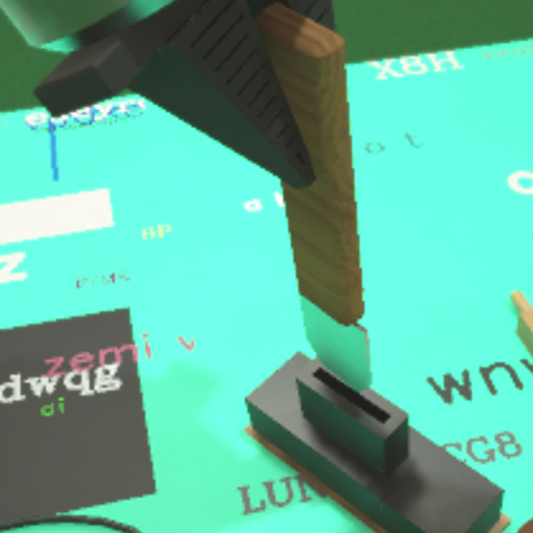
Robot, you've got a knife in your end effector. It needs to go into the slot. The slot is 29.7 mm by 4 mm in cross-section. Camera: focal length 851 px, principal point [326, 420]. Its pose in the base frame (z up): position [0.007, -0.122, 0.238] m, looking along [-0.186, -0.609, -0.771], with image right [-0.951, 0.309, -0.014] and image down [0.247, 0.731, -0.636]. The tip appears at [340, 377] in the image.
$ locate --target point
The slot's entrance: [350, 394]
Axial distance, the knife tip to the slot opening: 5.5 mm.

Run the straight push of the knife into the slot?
Not yet. Twist the knife 4° anticlockwise, as seen from its tail end. Shift the knife 0.25 cm to the right and 0.28 cm nearer to the camera. Then guide it straight in.
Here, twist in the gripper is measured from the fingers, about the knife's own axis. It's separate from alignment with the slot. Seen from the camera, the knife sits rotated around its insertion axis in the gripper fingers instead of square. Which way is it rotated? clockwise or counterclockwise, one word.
clockwise
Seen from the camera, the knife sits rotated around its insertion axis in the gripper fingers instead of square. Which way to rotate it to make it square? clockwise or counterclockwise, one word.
counterclockwise
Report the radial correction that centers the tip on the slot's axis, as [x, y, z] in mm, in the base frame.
[-1.7, 3.3, 0.0]
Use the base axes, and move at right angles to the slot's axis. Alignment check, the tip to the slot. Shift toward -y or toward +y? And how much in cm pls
+y, 0.33 cm
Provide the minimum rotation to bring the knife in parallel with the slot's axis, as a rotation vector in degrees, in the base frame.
[0, 0, 0]
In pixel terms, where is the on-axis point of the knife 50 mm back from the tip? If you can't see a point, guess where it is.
[325, 257]
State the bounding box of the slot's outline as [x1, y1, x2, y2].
[311, 366, 392, 424]
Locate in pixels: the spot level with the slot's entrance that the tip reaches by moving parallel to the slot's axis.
[341, 388]
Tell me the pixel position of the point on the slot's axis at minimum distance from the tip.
[349, 383]
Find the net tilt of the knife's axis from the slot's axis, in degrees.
0°
